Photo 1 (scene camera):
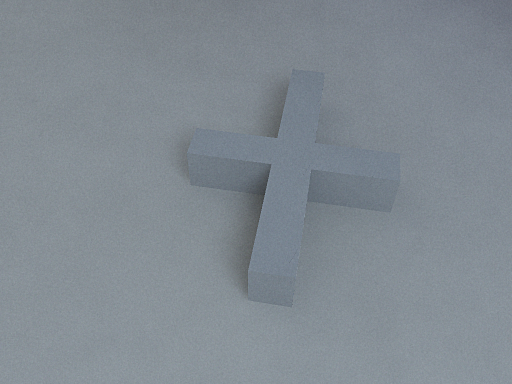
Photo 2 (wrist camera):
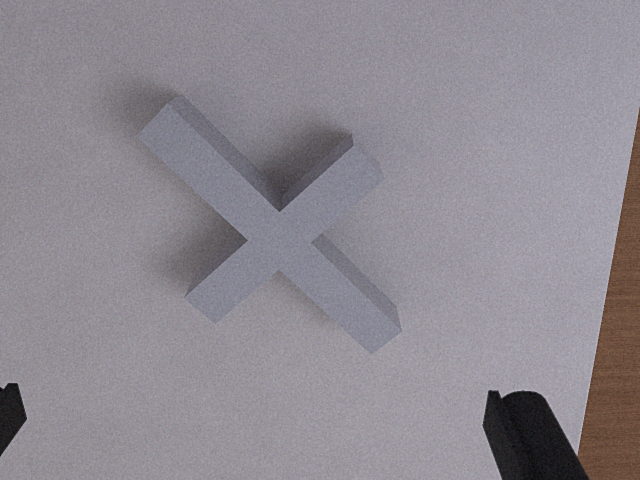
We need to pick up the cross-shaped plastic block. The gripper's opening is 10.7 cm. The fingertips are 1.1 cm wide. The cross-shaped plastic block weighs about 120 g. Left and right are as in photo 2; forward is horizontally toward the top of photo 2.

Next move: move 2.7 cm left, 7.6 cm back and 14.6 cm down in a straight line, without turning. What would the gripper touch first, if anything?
The cross-shaped plastic block
